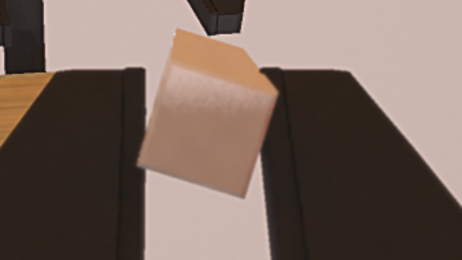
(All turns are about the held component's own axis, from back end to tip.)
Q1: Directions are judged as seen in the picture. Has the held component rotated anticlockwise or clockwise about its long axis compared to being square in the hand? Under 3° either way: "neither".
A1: Clockwise
